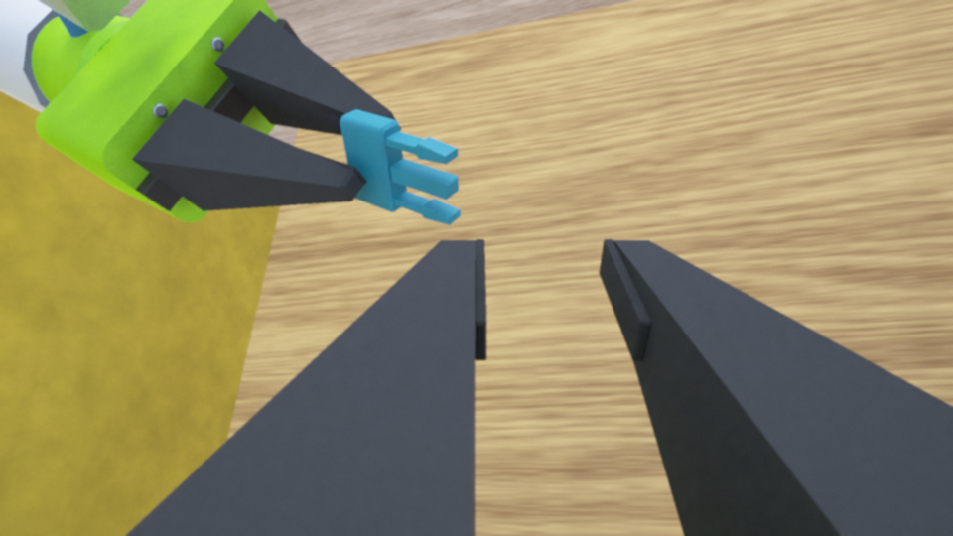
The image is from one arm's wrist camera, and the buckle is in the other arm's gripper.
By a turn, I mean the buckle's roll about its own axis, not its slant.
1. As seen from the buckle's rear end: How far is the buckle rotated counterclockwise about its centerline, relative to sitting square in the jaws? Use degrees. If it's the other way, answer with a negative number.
28
